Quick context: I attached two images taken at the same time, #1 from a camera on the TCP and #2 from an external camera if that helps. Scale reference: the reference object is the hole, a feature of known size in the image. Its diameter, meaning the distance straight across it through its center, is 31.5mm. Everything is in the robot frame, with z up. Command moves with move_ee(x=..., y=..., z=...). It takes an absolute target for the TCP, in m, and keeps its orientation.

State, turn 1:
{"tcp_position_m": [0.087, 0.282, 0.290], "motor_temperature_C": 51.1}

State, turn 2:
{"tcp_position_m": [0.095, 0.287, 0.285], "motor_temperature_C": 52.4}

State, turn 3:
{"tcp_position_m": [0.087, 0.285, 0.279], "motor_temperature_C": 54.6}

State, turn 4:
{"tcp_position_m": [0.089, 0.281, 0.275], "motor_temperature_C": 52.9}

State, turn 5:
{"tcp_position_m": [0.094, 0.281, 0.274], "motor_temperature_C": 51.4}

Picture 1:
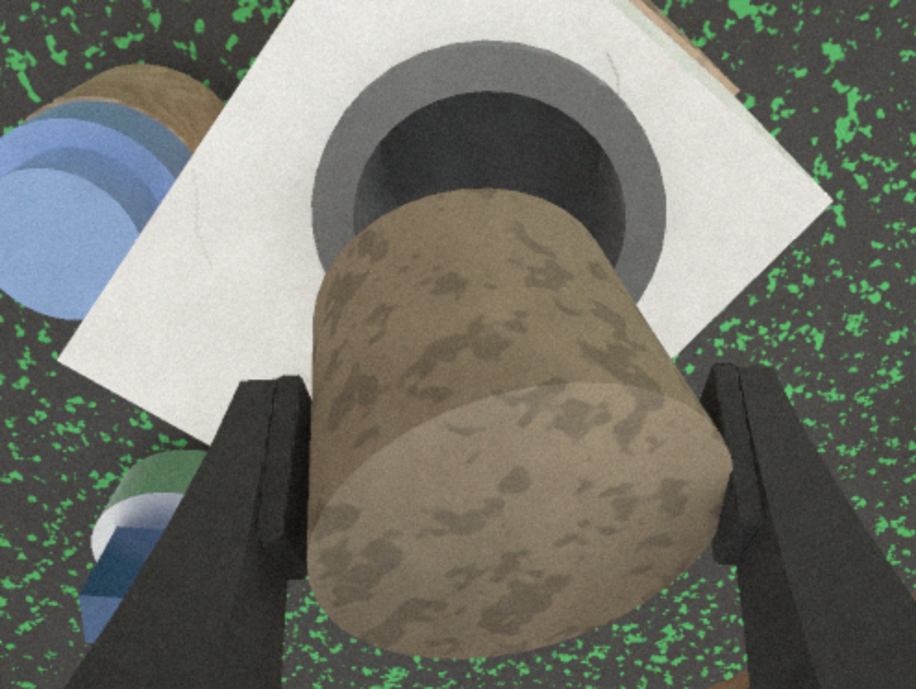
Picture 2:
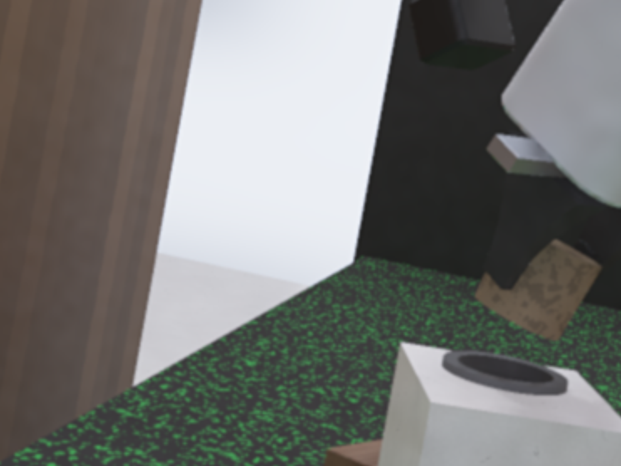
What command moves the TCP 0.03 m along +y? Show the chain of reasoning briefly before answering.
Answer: Now at [0.094, 0.281, 0.274]
Move by [0.000, 0.030, 0.000]
x: 0.094 + 0.000 = 0.094
y: 0.281 + 0.030 = 0.311
z: 0.274 + 0.000 = 0.274
Answer: move_ee(x=0.094, y=0.311, z=0.274)
